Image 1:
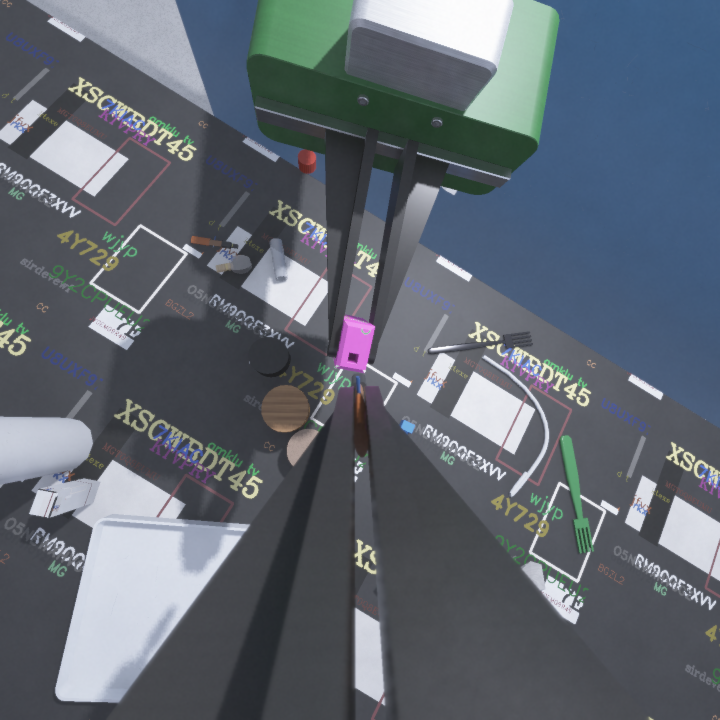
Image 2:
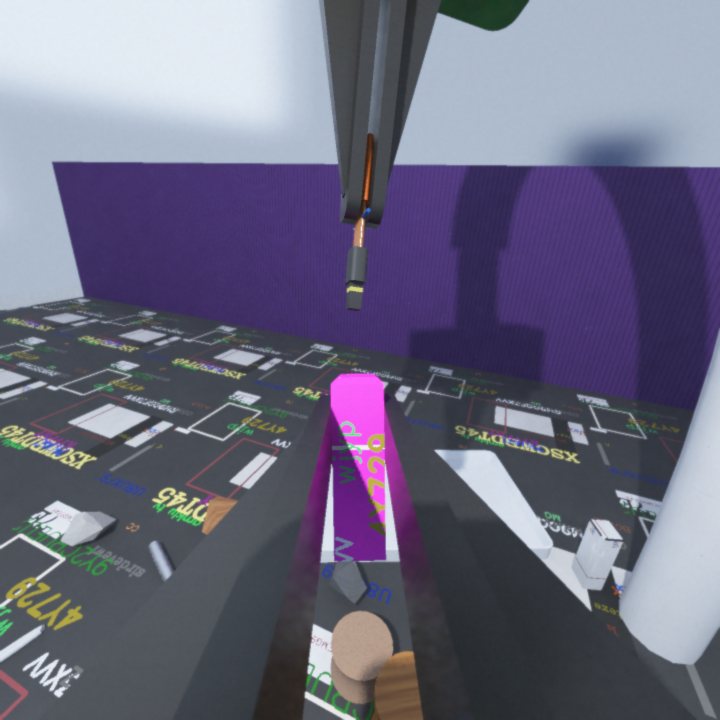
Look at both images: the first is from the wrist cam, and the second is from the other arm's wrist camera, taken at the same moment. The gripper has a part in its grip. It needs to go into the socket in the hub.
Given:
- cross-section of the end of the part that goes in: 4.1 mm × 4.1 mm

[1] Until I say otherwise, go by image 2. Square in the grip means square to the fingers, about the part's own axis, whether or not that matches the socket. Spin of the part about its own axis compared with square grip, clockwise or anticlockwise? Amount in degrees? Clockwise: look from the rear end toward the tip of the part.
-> 2° anticlockwise

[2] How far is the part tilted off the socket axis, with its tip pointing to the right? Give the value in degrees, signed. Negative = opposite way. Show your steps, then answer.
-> Tip at (353, 309)
50 mm back along its center line: (365, 159)
If it were straight, that would be at (350, 155)
The difference has a component of 14.8 px to the right
At about 3.06 px/mm, that's 14.8 / 3.06 = 4.8 mm
Its rear end leans asin(4.8 / 50) = 6° that way, so its tip points to the left
So: -6

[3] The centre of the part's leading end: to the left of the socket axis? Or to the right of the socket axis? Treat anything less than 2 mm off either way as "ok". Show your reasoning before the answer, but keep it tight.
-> Tip at (353, 309), socket at (357, 374)
Gap along the axis ≈ 21.0 mm
Pushed straight in, it lands at (354, 374)
Its miss has a component of 3.2 px to the left
Scale that way ≈ 3.13 px/mm
Offset = 3.2 / 3.13 = 1.0 mm
So: ok

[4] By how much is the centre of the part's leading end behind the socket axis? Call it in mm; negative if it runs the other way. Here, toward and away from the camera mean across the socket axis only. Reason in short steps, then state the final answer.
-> Image 2: tip at (353, 309), socket at (357, 374)
Image 1: tip at (358, 377), socket at (353, 358)
Let g be the gap along the axis, d the offset away from image 2's camera, and s the offset to the right in image 2
s ≈ -1.0 mm
In image 2 it looks 21.2 mm out along the axis: 1.0 g + 0.05 d = 21.2
In image 1 it looks 8.1 mm out along the axis: 0.22 g + 0.78 d - 0.59 s = 8.1
Solving: g = 21.0 mm, d = 3.7 mm
So: 3.7

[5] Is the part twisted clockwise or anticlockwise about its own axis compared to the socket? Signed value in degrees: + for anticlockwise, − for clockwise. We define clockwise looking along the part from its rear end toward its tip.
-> 16

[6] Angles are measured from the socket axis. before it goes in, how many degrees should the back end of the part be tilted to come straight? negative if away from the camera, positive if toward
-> +3°

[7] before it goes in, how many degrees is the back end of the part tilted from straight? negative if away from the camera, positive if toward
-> -3°
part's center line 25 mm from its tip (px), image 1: (359, 398)
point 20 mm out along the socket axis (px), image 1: (357, 368)
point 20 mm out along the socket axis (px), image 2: (356, 311)
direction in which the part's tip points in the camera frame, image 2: [-0.08, 1.00, -0.04]
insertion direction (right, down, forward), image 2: [0.02, 1.00, 0.00]
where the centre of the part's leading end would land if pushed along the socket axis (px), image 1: (353, 366)

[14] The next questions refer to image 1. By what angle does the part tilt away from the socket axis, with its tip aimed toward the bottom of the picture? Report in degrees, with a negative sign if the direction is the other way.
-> -1
